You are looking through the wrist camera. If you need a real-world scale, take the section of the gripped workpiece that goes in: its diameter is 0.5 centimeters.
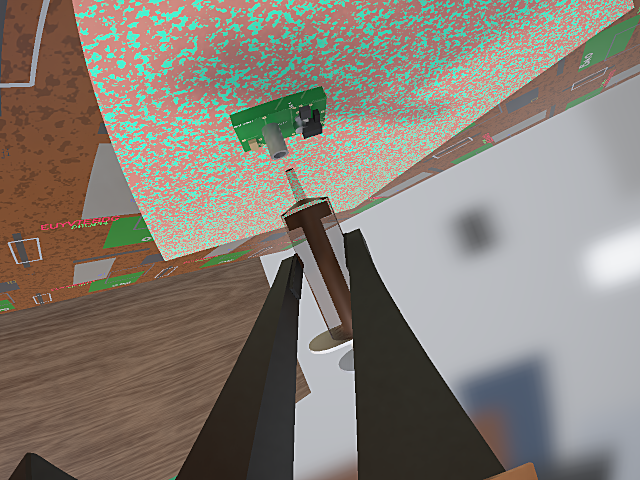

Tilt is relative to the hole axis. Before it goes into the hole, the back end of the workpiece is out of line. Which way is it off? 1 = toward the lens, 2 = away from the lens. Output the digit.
2
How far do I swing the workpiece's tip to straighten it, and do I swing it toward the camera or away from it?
9°, away from the camera
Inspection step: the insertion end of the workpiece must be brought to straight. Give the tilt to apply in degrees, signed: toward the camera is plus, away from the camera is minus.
-9°
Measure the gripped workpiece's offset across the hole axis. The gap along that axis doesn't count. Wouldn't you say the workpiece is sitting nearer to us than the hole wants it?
Yes
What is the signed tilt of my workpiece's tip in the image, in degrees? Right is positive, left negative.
-2°
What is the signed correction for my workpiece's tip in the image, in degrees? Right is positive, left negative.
2°
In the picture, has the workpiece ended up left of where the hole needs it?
No
